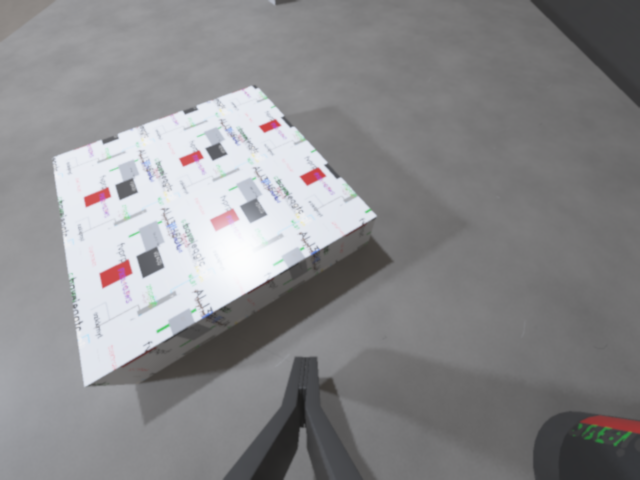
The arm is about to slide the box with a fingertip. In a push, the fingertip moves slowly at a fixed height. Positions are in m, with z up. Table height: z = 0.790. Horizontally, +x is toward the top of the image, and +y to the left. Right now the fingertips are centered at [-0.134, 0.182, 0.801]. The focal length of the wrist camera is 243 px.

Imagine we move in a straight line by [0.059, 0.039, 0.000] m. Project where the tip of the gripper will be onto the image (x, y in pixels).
[248, 269]

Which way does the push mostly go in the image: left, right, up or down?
up

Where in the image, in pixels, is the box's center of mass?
[209, 200]

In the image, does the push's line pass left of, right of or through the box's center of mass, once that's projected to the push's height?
Through it

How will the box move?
It slides along with almost no turn.
